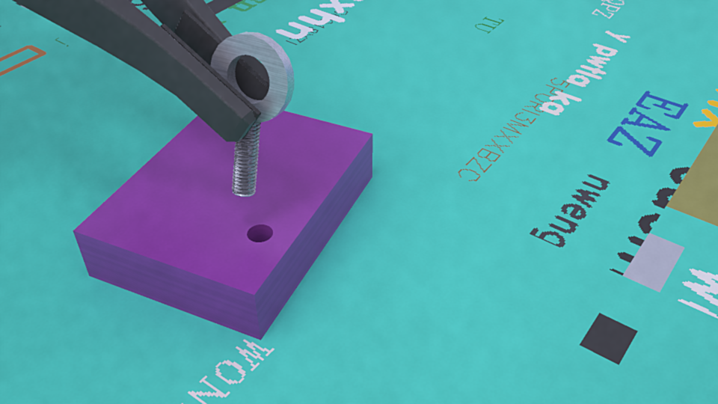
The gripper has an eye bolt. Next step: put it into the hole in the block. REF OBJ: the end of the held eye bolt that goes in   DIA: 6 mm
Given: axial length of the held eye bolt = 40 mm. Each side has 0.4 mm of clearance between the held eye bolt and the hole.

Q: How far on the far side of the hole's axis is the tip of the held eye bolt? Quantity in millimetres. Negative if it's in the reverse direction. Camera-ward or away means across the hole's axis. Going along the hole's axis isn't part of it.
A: 3.2
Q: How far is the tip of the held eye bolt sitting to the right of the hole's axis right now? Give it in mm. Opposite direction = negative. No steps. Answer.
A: -2.8
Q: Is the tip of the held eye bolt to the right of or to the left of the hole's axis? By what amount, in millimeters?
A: Left, 2.8 mm
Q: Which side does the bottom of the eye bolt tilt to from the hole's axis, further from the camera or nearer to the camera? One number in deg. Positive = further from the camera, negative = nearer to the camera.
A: -14
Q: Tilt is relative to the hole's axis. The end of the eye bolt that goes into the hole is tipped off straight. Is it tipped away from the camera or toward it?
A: toward
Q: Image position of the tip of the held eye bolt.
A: (243, 192)
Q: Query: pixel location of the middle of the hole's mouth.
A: (260, 233)
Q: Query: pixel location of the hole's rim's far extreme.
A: (258, 224)
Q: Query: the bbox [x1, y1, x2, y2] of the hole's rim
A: [246, 224, 273, 242]
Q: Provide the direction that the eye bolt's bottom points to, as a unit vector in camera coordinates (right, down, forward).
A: [-0.13, 0.89, 0.43]
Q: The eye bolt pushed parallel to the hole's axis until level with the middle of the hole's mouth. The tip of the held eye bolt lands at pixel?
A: (248, 226)
